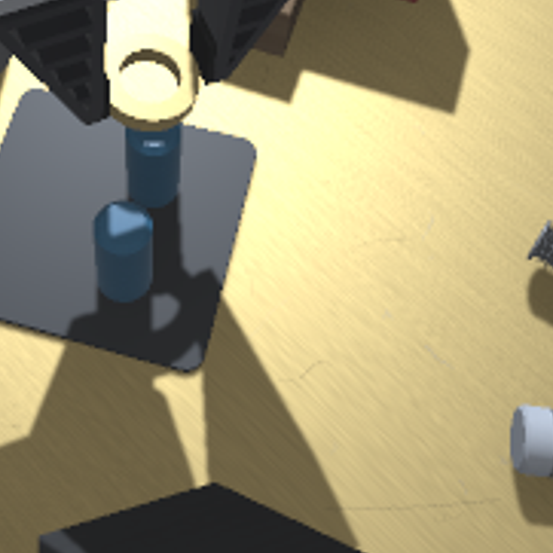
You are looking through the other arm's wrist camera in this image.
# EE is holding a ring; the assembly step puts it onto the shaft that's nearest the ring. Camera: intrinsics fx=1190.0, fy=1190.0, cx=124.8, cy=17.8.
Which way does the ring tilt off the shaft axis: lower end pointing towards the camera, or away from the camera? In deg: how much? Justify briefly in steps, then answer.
Lower end at (147, 87)
10 mm back along its center line: (151, 69)
If it were straight, that would be at (147, 67)
The difference has a component of 0.9 px towards the camera
At about 3.02 px/mm, that's 0.9 / 3.02 = 0.3 mm
Its top leans asin(0.3 / 10) = 2° that way, so its lower end points away from the camera
Answer: away, 2 deg
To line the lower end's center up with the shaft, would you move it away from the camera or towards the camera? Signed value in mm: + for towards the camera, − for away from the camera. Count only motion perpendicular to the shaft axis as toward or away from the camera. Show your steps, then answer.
Lower end at (147, 87), shaft at (153, 127)
Gap along the axis ≈ 14.7 mm
Pushed straight on, it lands at (147, 115)
Its miss has a component of 12.0 px away from the camera
Scale that way ≈ 2.95 px/mm
Offset = 12.0 / 2.95 = 4.1 mm
Answer: 4.1
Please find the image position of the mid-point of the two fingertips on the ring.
(149, 83)
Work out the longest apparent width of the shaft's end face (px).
43 px
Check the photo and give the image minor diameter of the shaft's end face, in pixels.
37 px
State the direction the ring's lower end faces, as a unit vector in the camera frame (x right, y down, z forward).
[-0.10, 0.56, 0.82]
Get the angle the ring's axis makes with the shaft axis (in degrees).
7 deg
